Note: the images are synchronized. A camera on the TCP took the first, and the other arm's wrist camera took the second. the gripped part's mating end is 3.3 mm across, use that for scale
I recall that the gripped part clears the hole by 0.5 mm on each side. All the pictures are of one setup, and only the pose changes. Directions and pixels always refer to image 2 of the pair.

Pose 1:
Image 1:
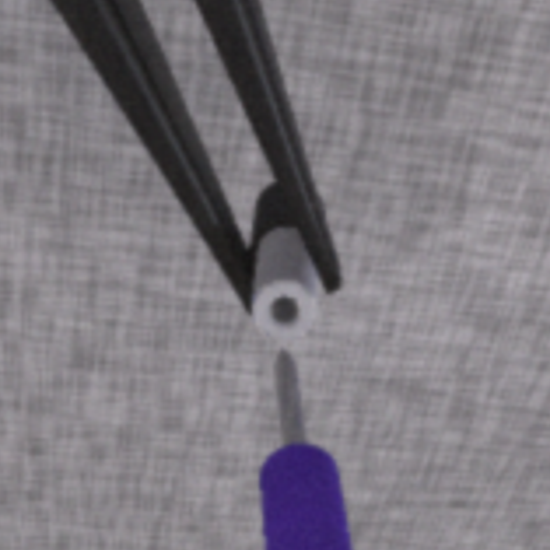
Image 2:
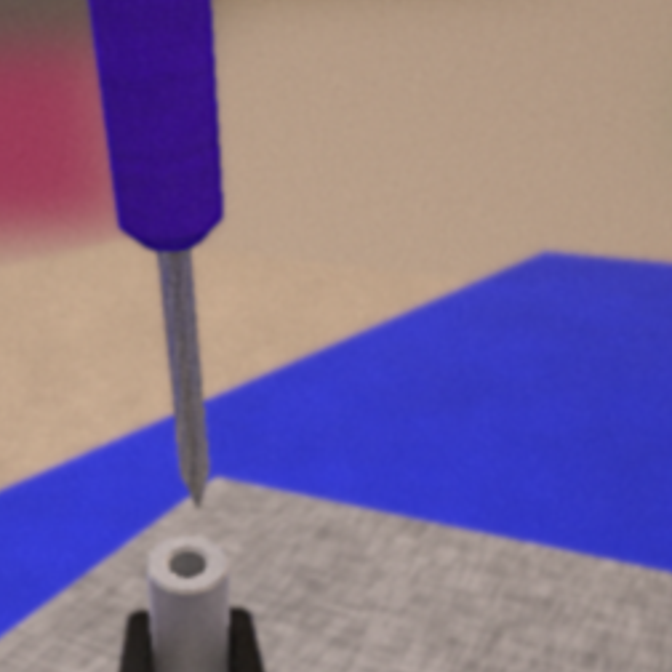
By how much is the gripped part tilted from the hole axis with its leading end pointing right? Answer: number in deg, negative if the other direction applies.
3
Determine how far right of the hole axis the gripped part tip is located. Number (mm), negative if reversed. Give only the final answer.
1
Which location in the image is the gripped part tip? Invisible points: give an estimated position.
[198, 508]

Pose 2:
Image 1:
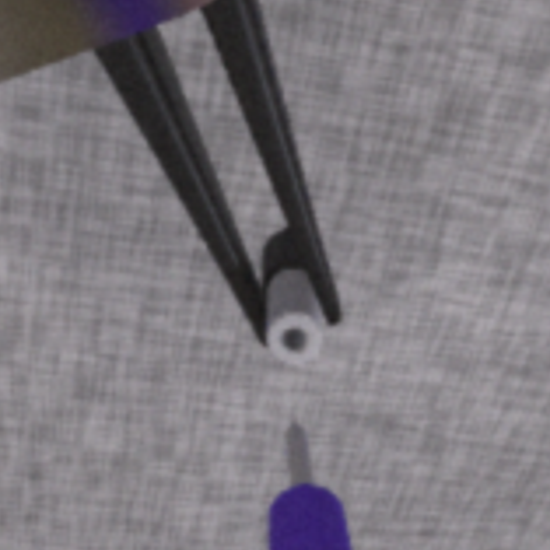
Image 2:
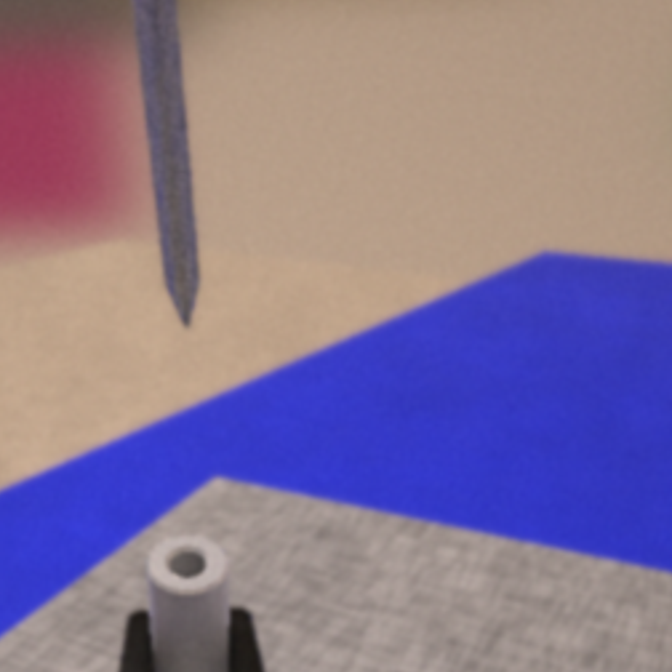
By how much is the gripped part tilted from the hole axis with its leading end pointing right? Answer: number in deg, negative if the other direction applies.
4
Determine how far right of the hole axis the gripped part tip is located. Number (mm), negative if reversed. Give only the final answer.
1
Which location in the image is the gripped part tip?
[187, 327]

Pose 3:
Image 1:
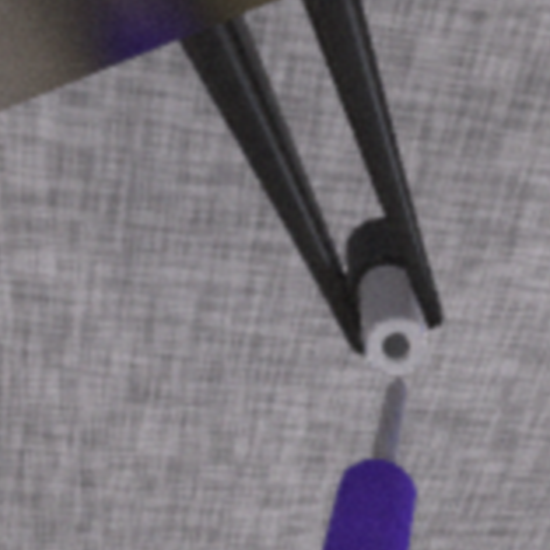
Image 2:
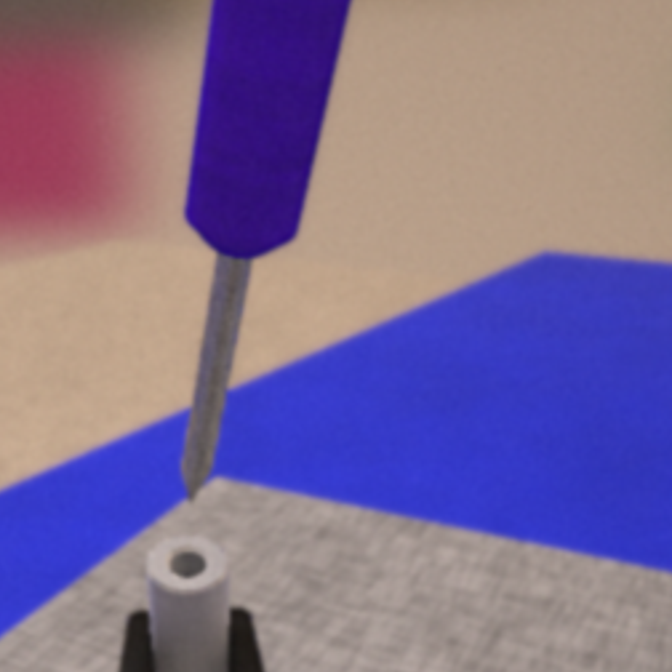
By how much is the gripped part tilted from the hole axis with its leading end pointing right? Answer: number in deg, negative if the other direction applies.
-9
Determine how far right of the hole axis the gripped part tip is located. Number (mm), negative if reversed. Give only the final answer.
0
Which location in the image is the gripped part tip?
[190, 502]
